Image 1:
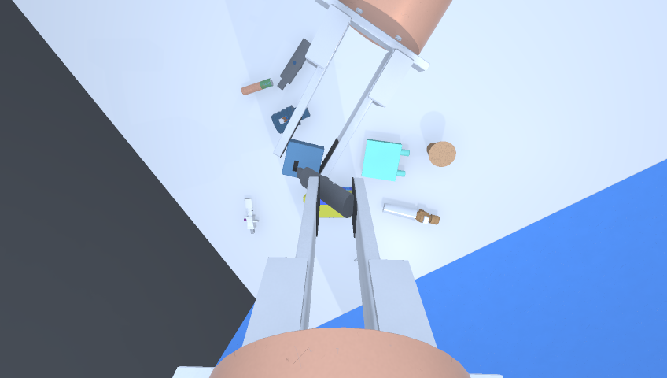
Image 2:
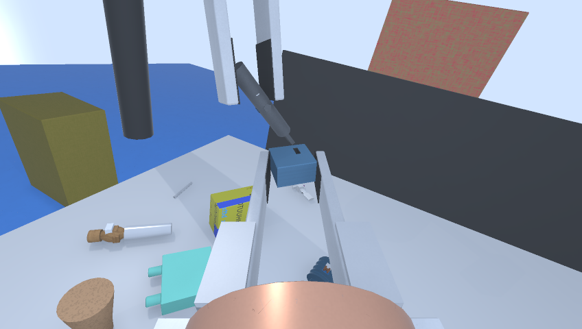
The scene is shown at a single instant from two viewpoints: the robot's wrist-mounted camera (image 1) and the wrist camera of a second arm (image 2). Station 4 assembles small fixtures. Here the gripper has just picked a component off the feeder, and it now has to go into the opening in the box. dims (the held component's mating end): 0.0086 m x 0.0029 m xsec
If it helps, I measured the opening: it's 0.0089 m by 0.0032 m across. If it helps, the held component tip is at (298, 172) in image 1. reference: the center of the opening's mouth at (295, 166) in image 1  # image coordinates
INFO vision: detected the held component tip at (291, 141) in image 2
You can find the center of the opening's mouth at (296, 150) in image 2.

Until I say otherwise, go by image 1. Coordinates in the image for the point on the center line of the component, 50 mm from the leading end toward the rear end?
(333, 195)
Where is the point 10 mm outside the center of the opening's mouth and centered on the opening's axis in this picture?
(294, 168)
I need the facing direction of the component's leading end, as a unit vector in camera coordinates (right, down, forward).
[-0.57, -0.36, 0.74]
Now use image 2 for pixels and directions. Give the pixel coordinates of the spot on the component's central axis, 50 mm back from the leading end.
(253, 91)
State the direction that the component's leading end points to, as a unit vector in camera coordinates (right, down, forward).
[0.52, 0.62, 0.59]
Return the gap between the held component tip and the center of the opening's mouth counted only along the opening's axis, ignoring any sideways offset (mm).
7.3 mm
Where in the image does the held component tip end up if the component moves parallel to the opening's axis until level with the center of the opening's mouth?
(291, 149)
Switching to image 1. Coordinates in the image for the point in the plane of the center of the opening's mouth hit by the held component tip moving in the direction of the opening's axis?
(299, 169)
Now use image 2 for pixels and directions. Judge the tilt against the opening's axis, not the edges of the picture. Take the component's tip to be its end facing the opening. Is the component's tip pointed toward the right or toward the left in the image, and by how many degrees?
Toward the right, 31°
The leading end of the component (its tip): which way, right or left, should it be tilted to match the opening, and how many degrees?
Left, 31°
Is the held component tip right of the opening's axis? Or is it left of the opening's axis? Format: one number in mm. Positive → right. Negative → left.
-4.4
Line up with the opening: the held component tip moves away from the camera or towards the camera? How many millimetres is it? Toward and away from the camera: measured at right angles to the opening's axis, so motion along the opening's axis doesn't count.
towards, 1.3 mm
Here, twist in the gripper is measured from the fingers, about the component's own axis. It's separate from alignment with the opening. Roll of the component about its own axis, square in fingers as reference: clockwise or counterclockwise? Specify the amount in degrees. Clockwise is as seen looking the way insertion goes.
clockwise, 7°
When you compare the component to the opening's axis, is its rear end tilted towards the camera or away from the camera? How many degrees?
towards, 12°
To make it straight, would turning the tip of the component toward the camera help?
Yes
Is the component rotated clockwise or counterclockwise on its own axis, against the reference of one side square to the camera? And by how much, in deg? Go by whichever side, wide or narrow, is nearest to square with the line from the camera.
Can't tell exactly from this view: somewhere between 8° clockwise and 35° counterclockwise. I'd look again from closer, or from another side.
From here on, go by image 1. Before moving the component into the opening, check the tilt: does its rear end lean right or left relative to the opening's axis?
right
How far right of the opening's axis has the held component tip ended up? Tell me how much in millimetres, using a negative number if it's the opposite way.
3.1
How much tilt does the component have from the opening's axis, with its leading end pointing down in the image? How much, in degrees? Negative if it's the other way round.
-7
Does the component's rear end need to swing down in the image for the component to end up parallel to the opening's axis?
no
